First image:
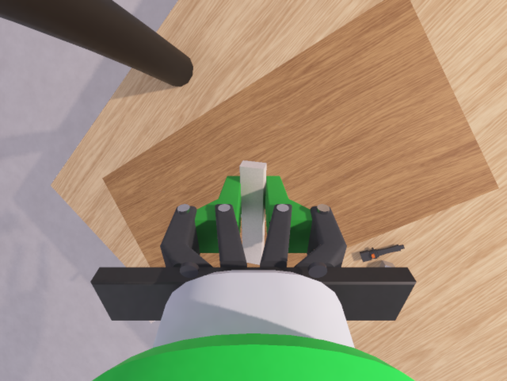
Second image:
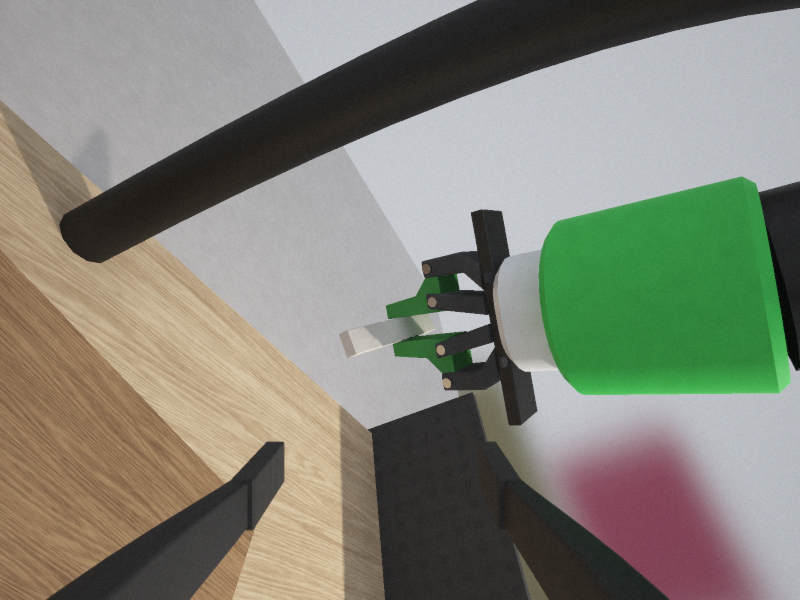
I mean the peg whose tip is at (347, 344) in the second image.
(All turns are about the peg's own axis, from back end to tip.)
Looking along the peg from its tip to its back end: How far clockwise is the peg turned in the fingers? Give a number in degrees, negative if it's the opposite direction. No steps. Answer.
-13.6

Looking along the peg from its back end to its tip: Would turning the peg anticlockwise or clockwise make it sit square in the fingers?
Anticlockwise

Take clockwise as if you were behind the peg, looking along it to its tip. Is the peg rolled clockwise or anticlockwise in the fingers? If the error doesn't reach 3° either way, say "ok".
Clockwise

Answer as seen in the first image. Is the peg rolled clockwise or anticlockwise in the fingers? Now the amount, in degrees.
13.6° clockwise
